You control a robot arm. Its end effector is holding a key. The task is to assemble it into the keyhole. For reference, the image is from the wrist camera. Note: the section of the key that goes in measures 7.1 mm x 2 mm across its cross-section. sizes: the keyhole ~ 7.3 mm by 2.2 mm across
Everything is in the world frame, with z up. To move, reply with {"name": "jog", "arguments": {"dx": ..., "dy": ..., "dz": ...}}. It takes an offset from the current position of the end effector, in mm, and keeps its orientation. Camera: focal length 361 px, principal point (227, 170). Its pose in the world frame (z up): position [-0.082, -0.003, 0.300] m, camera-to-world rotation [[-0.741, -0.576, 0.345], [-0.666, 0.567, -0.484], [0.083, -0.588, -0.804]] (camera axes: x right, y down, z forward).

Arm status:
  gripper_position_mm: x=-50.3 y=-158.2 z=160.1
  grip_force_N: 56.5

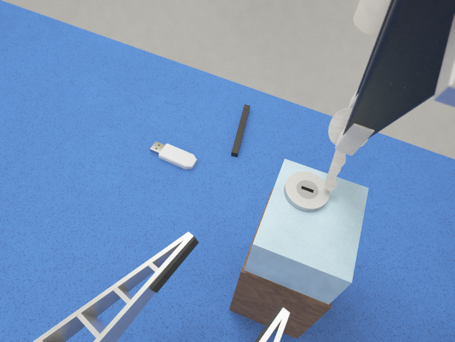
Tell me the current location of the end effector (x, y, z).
x=-50.3 y=-158.2 z=160.1

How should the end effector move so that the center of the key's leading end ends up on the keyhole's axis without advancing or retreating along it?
{"name": "jog", "arguments": {"dx": 10.1, "dy": 6.4, "dz": 0.0}}

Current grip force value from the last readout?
56.5 N
